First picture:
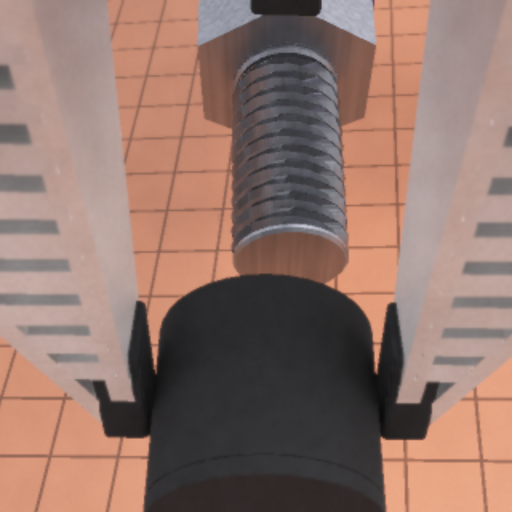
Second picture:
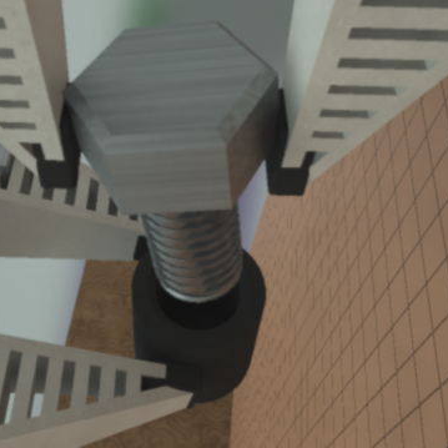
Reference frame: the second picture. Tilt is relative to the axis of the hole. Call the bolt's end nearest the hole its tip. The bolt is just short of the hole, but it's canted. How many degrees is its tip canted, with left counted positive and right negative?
-8°
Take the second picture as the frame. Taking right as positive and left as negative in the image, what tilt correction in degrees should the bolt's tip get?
-8°
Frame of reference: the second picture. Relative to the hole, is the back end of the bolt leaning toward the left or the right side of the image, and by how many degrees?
Toward the left side, 8 degrees
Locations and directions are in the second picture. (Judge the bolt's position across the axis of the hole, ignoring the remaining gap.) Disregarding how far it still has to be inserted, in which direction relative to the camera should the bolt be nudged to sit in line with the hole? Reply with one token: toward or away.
away
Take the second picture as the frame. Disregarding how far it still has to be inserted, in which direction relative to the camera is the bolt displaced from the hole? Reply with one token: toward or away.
toward
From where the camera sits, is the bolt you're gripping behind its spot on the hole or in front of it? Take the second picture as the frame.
In front
